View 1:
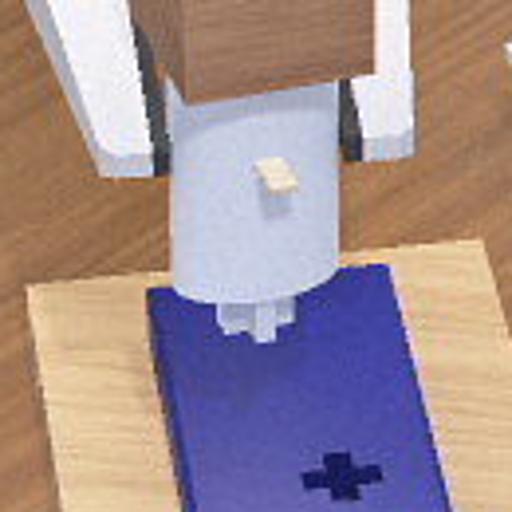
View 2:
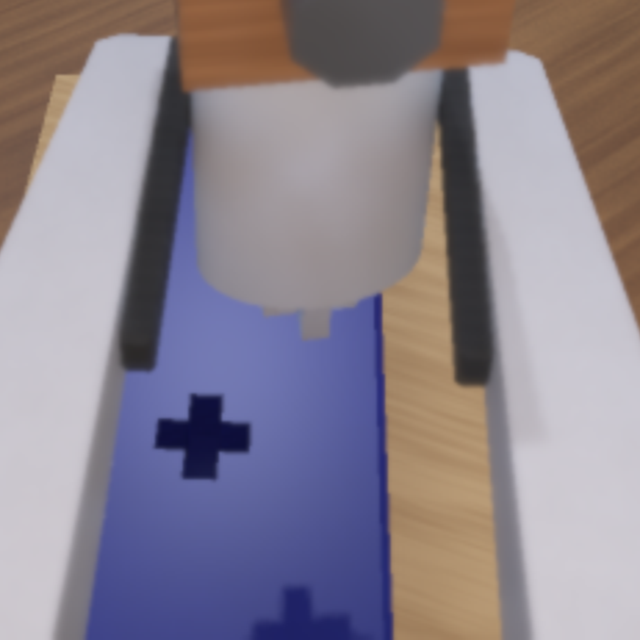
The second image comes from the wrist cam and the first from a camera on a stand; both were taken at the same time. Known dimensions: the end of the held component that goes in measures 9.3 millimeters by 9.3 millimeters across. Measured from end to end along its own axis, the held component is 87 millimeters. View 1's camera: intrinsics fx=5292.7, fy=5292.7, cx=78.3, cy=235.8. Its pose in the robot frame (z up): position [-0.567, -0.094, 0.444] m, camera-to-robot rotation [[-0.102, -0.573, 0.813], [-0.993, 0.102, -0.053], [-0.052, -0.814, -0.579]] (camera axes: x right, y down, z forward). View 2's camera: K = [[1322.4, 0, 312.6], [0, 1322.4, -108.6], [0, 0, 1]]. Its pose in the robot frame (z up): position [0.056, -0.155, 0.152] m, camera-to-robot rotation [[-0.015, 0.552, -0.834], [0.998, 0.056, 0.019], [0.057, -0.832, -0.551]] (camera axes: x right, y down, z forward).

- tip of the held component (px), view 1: (255, 323)
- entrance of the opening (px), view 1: (341, 477)
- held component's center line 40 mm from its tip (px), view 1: (252, 52)
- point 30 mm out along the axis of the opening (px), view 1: (336, 289)
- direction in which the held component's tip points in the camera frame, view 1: [0.03, 0.84, 0.55]
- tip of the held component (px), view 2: (308, 301)
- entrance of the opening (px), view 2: (203, 435)
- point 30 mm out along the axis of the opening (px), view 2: (206, 248)
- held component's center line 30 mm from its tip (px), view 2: (317, 78)
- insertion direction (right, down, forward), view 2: [-0.06, 0.83, 0.55]
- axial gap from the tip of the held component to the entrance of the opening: 24.9 mm
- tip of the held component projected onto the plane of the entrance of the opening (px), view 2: (295, 452)
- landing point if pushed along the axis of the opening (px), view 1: (262, 478)
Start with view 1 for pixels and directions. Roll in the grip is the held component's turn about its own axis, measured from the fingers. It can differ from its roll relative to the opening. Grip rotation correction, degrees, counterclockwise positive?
-10.5°
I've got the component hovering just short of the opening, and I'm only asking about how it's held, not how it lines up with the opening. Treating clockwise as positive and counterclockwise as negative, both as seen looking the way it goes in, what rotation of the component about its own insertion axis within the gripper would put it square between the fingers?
10.5°
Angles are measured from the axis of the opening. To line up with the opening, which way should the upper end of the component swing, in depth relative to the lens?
Toward the lens
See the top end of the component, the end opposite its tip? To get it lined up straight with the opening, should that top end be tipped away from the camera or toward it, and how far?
Toward the camera, 2.4 degrees.
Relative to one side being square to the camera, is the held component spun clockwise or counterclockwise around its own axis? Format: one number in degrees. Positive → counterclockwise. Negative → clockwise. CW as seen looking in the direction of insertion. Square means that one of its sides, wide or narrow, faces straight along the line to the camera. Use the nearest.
+16.7
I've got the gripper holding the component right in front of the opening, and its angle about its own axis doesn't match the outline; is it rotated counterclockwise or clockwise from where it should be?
It's rotated 9.7° counterclockwise from where it should be.
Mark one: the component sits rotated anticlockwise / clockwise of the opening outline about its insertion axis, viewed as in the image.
anticlockwise
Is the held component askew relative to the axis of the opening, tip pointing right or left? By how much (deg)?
left, 1.3 degrees
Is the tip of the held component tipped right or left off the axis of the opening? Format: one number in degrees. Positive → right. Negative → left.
-1.3
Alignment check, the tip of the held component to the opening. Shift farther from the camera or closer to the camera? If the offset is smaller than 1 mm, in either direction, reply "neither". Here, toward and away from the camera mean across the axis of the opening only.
neither
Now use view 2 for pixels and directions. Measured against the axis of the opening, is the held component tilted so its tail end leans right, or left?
left
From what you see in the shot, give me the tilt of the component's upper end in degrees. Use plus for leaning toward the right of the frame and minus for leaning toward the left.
-1.6°
